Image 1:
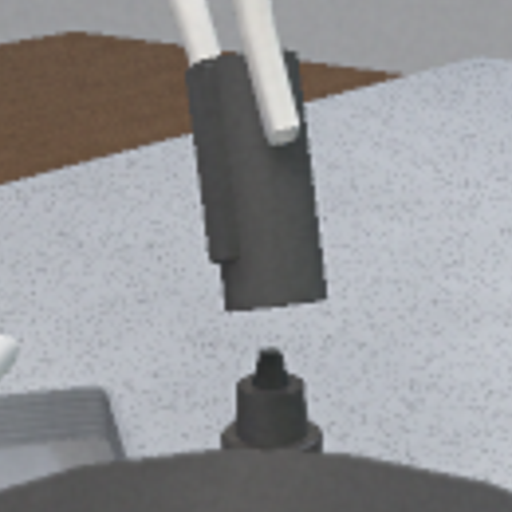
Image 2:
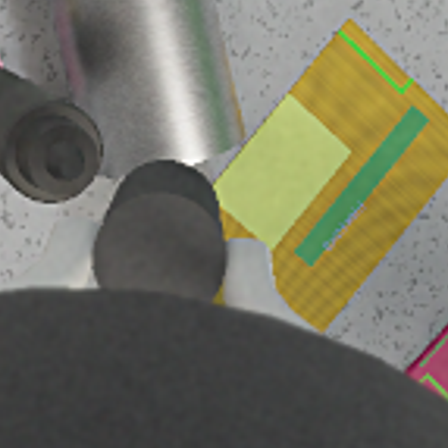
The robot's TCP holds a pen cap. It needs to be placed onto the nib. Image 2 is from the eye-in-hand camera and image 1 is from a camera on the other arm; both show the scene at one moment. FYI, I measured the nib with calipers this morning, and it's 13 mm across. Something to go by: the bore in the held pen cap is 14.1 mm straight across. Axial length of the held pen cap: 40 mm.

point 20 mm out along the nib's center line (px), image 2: x=102, y=189
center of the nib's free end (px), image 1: x=270, y=351
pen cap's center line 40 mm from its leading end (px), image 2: x=159, y=259
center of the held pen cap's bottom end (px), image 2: x=165, y=213
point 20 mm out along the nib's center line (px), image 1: x=268, y=239

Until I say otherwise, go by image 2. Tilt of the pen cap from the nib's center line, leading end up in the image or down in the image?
down

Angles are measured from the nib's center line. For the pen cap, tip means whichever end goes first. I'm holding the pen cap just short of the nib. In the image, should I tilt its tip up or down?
Up
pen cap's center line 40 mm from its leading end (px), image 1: x=245, y=58
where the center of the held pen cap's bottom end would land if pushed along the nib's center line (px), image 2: x=143, y=198

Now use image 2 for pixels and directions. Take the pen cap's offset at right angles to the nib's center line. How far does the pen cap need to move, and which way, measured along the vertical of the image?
5.8 mm toward the top

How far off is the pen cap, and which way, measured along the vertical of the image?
5.8 mm toward the bottom
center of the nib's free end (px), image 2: x=72, y=167
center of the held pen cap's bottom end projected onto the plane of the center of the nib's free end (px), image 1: x=278, y=378

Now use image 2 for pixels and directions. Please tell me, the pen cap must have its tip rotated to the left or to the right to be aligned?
To the left.

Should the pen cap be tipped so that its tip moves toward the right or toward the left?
Its tip should move toward the left.

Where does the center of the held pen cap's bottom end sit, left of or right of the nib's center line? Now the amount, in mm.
right, 11.6 mm
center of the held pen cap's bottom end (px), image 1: x=277, y=305
